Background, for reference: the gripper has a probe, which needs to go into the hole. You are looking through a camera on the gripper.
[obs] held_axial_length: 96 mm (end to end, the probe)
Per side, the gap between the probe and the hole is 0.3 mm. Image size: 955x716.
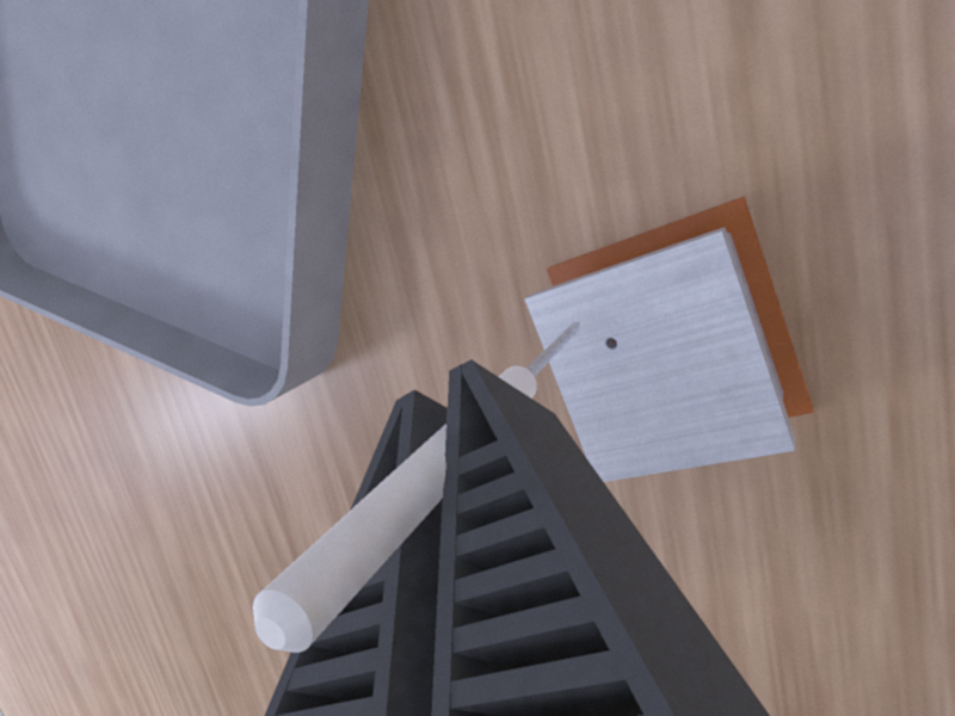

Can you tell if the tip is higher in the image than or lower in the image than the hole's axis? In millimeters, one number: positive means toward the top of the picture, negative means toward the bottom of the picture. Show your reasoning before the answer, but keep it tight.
Tip at (579, 323), hole at (611, 343)
Gap along the axis ≈ 8.7 mm
Pushed straight in, it lands at (591, 312)
Its miss has a component of 28.7 px toward the top of the picture
Scale that way ≈ 4.34 px/mm
Offset = 28.7 / 4.34 = 6.6 mm
Answer: 6.6
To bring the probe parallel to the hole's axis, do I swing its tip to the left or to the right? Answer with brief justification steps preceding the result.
Tip at (579, 323)
50 mm back along its center line: (487, 415)
If it were straight, that would be at (475, 418)
The difference has a component of 11.8 px to the right
At about 6.49 px/mm, that's 11.8 / 6.49 = 1.8 mm
Its tail end leans asin(1.8 / 50) = 2° that way, so its tip points to the left
Answer: right
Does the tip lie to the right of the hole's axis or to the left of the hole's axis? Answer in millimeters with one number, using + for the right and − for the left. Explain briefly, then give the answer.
Tip at (579, 323), hole at (611, 343)
Gap along the axis ≈ 8.7 mm
Pushed straight in, it lands at (591, 312)
Its miss has a component of 22.3 px to the left
Scale that way ≈ 4.5 px/mm
Offset = 22.3 / 4.5 = 5.0 mm
Answer: -5.0
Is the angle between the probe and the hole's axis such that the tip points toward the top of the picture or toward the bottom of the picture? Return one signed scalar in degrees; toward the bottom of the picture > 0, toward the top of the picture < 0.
1
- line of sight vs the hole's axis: 23°
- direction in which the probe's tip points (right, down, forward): [0.40, -0.31, 0.87]
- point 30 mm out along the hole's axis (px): (568, 393)
